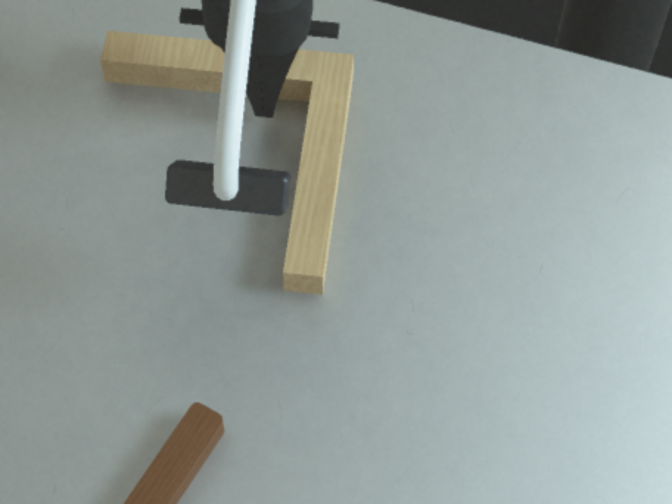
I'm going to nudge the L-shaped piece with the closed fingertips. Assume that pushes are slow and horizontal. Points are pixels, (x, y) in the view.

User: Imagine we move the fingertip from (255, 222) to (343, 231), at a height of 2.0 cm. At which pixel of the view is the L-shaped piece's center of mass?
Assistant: (268, 121)

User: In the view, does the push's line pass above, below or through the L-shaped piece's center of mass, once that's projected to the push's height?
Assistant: Below it

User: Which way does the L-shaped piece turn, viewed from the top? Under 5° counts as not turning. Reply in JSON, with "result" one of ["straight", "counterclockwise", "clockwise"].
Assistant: {"result": "counterclockwise"}
